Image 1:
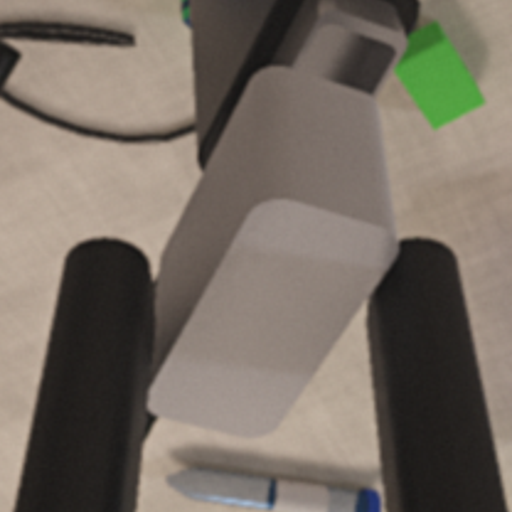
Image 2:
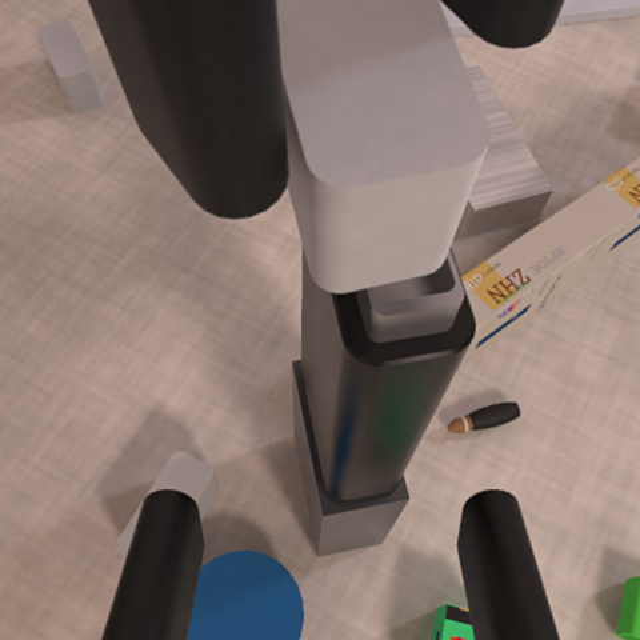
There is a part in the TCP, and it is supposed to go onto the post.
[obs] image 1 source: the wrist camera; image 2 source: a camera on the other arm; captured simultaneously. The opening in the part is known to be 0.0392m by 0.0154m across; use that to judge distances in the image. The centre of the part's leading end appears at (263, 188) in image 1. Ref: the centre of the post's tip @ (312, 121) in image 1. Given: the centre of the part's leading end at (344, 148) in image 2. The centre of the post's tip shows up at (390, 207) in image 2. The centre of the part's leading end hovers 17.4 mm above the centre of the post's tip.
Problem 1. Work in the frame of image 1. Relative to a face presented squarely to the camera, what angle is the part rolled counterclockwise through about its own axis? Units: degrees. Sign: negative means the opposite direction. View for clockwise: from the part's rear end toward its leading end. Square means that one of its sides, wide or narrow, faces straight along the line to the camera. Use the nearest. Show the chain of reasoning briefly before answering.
Across its leading end, its midline runs from (203, 170) to (322, 206)
Square to the camera, that would run from (199, 189) to (328, 188)
So it's rolled about 23° clockwise
So: -23

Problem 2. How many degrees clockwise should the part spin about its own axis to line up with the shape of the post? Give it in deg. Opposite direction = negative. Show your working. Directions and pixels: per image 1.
Across its leading end, its midline runs from (203, 170) to (322, 206)
Matched to the post, that would run from (204, 168) to (321, 208)
So it's rolled about 2° counterclockwise
So: 2

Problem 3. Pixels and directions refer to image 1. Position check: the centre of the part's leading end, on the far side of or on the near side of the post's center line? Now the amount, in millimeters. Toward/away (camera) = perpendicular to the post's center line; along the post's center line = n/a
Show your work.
Image 1: leading end at (263, 188), post at (312, 121)
Image 2: leading end at (344, 148), post at (390, 207)
Let g be the gap along the axis, d the offset away from image 1's camera, and s the offset to the right in image 1
s ≈ -8.6 mm
In image 1 it looks 7.6 mm out along the axis: 0.61 g + 0.8 d + 0.04 s = 7.6
In image 2 it looks 6.6 mm out along the axis: 0.62 g - 0.44 d + 0.65 s = 6.6
Solving: g = 17.3 mm, d = -3.3 mm
So: 3.3 mm to the near side

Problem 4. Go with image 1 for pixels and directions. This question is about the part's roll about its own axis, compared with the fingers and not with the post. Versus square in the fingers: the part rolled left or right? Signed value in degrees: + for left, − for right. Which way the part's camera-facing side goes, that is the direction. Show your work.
Across its leading end, its midline runs from (203, 170) to (322, 206)
Square in the fingers, that would run from (199, 188) to (328, 188)
So it's rolled about 22° right
So: -22

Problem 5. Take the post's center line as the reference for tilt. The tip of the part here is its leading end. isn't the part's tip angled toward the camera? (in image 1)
yes

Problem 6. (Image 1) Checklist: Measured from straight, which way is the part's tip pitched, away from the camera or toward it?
The tip is pitched 3° toward the camera.

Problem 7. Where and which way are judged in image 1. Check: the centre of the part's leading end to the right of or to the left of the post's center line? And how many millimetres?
8.6 mm left

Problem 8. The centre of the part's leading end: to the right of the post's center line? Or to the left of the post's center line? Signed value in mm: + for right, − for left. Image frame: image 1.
-8.6

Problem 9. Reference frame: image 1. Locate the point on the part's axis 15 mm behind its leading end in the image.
(264, 273)

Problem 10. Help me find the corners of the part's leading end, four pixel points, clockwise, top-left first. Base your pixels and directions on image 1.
(261, 57), (389, 99), (265, 299), (152, 268)

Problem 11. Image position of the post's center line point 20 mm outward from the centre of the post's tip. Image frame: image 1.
(331, 209)

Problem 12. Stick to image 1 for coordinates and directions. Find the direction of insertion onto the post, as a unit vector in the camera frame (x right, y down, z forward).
[-0.08, -0.49, 0.87]

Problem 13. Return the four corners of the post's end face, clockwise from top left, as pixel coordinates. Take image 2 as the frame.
(323, 125), (404, 114), (468, 302), (374, 318)

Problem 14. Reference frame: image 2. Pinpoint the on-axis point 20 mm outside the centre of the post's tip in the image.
(408, 115)

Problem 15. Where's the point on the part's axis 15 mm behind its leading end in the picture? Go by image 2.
(349, 68)

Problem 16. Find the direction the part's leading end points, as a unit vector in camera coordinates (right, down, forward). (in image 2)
[-0.01, 0.35, 0.94]

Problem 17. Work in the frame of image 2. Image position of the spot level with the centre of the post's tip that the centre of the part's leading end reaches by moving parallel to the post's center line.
(338, 225)

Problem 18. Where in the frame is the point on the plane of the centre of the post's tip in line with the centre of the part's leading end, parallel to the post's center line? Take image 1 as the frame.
(253, 114)

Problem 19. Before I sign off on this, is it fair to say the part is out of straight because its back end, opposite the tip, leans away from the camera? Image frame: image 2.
No

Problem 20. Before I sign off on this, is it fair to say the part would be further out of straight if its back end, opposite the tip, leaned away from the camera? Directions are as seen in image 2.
No
